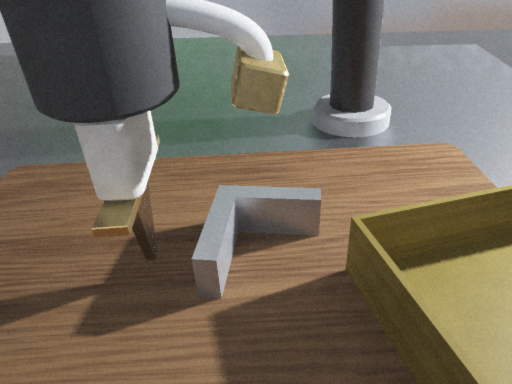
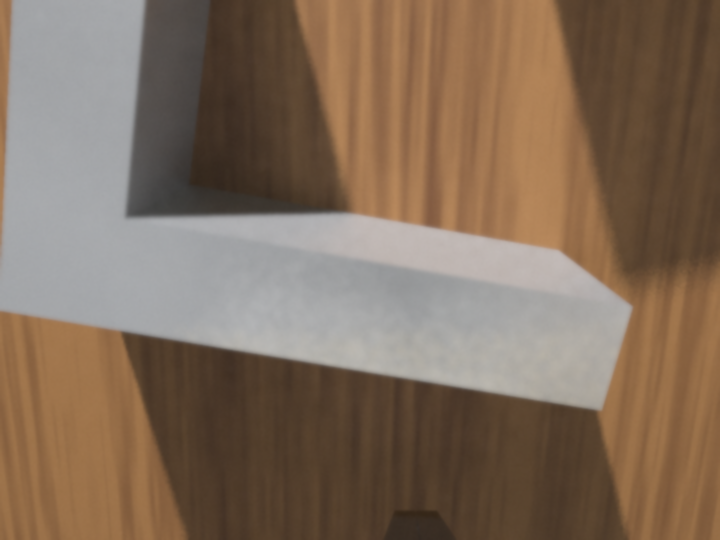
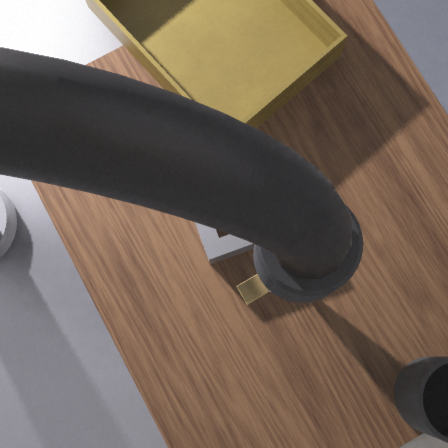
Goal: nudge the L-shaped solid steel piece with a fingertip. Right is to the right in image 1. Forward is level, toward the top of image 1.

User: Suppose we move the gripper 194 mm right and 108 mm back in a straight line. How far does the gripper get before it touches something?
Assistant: About 33 mm
